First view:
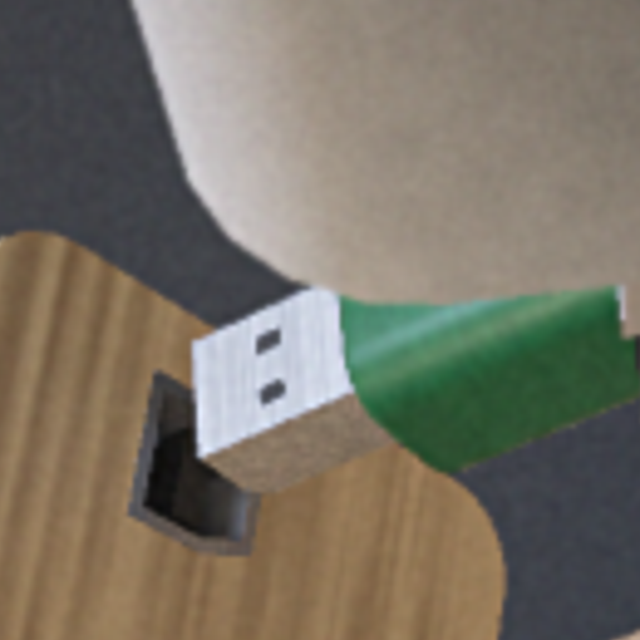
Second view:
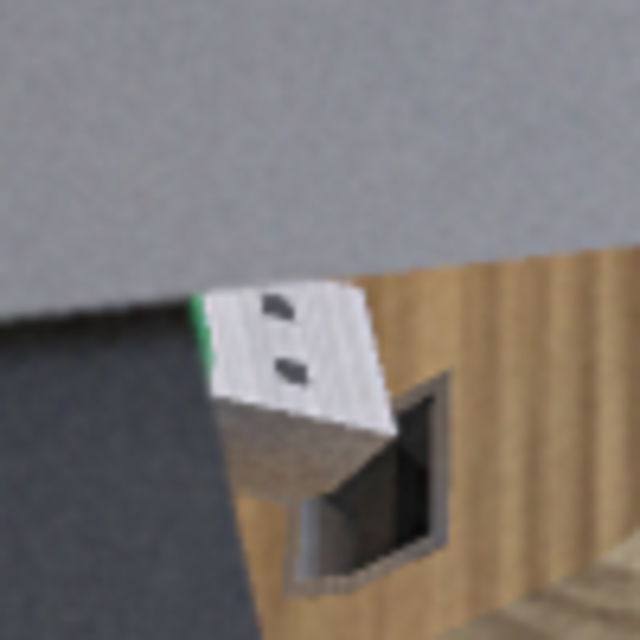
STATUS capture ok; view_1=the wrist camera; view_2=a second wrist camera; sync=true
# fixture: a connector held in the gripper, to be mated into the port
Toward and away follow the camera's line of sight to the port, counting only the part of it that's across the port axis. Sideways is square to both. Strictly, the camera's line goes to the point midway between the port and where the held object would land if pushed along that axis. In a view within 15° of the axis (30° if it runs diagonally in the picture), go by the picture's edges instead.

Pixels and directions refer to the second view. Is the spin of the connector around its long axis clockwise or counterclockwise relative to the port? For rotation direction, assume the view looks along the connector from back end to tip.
counterclockwise

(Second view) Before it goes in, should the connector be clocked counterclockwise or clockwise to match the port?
clockwise

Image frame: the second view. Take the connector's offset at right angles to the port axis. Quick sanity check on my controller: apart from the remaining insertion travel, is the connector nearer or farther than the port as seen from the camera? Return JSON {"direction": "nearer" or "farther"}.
{"direction": "nearer"}

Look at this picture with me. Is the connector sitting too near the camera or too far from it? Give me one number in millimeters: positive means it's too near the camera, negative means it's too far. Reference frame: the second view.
+1.6 mm
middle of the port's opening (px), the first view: [201, 474]
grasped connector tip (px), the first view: [230, 429]
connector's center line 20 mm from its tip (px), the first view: [509, 306]
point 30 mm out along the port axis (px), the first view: [534, 333]
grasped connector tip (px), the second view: [330, 410]
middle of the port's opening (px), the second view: [365, 498]
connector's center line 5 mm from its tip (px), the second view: [246, 391]
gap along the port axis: 6.3 mm
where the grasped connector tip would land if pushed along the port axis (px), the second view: [410, 474]
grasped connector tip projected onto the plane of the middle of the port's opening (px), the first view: [169, 456]

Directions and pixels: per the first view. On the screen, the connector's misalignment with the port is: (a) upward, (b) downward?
(a) upward

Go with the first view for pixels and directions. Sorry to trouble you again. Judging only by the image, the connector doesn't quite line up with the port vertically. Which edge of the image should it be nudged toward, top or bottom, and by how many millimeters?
Bottom, 1.8 mm
